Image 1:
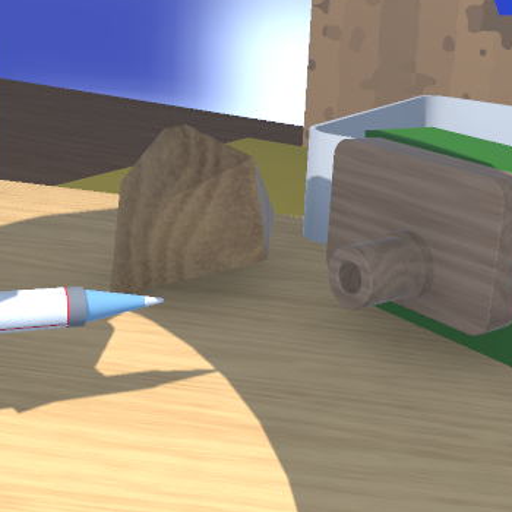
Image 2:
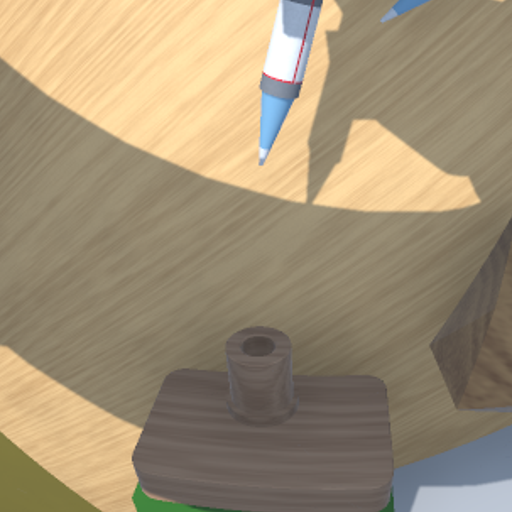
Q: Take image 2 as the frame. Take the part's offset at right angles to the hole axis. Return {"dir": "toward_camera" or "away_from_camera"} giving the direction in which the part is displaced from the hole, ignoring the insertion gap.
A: {"dir": "toward_camera"}

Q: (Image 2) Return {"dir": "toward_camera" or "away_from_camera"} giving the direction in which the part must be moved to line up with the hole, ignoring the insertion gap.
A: {"dir": "away_from_camera"}

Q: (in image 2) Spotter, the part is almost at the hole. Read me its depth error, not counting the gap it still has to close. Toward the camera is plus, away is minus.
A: +4.4 mm

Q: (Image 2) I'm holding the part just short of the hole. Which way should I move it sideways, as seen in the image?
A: Left.

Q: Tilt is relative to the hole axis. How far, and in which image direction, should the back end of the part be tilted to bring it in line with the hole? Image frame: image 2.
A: 16° to the left

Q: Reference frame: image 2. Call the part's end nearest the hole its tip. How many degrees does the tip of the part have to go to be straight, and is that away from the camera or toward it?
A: 4°, toward the camera

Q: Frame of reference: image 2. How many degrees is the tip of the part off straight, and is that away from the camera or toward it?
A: 4°, away from the camera
